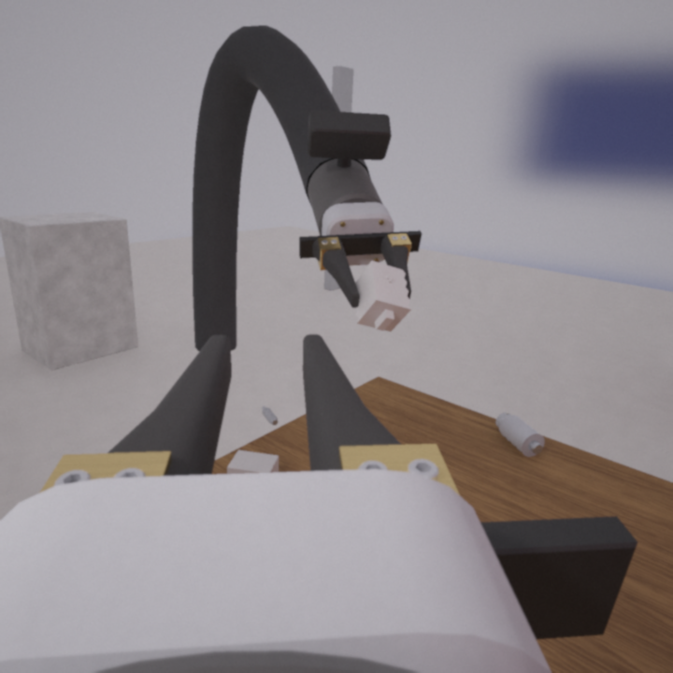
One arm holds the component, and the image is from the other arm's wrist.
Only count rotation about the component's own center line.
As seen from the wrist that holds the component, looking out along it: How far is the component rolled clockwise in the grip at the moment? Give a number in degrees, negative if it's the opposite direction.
-20

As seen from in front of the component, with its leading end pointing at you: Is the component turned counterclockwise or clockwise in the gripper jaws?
Clockwise

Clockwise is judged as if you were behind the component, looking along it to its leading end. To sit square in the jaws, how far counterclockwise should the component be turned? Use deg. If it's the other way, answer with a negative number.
-20
